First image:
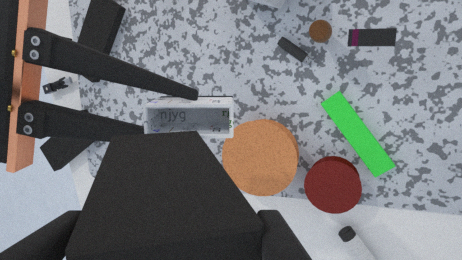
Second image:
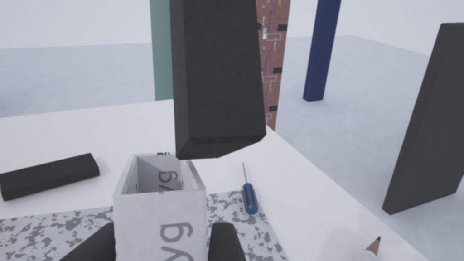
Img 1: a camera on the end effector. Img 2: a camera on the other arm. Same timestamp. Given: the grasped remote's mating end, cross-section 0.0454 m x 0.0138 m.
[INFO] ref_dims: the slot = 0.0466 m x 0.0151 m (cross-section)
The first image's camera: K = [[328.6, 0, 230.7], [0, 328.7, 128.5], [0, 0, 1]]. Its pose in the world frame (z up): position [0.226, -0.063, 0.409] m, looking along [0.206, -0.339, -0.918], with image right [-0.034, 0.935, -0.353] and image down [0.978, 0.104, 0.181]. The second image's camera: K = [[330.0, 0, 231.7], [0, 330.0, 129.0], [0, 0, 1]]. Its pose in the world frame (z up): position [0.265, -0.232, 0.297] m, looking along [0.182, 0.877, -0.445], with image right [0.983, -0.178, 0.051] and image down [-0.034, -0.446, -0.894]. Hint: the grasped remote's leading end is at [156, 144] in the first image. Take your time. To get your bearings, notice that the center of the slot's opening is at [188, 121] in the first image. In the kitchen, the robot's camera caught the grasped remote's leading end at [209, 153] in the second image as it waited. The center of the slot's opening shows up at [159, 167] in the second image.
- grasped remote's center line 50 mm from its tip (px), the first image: [160, 174]
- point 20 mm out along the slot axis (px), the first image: [183, 128]
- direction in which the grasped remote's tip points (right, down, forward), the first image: [-0.25, -0.20, 0.95]
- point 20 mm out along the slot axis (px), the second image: [156, 97]
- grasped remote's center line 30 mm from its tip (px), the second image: [203, 35]
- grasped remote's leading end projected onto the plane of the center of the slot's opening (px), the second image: [210, 179]
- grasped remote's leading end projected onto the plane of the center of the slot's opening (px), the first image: [158, 141]
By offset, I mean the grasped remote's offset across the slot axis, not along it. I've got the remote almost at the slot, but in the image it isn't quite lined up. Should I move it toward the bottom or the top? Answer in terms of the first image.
top
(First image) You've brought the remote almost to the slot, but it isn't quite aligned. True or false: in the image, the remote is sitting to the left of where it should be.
True
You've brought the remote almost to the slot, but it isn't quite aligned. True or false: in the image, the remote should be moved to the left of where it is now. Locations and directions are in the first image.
False
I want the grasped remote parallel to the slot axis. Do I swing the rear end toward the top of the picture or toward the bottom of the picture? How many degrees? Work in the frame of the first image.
0 degrees
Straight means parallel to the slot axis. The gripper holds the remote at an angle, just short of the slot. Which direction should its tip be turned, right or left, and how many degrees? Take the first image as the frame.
Right, 15 degrees
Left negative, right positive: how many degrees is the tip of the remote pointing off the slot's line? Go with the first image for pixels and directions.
-15°
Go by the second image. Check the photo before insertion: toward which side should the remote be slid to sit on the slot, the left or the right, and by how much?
The left, 13.1 mm
